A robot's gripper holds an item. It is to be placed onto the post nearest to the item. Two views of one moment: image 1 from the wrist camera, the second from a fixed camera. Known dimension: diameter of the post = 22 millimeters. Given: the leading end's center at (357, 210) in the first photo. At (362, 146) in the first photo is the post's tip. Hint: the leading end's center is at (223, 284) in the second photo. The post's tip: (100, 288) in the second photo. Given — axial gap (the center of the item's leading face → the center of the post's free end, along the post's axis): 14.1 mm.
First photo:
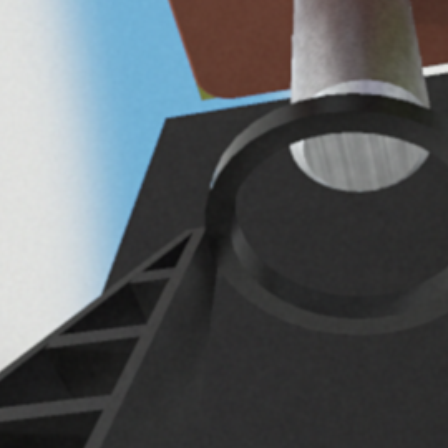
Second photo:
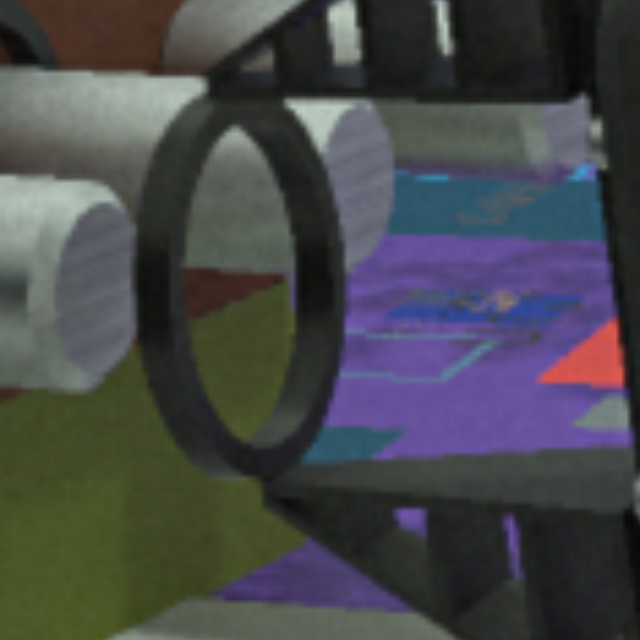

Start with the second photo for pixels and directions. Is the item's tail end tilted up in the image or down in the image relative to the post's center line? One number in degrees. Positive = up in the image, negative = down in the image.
5

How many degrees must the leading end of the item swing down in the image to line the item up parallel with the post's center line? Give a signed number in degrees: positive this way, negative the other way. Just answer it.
-5

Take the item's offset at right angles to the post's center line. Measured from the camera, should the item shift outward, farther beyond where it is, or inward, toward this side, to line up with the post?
Inward

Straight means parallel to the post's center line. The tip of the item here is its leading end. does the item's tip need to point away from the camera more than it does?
yes
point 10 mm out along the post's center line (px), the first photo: (366, 193)
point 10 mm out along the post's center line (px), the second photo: (184, 295)
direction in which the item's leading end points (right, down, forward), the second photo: [-0.82, 0.07, 0.57]
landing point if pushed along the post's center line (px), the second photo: (104, 274)
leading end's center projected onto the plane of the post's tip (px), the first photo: (353, 143)

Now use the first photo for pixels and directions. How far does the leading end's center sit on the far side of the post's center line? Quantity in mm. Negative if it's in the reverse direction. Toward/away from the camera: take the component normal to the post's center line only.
-0.8
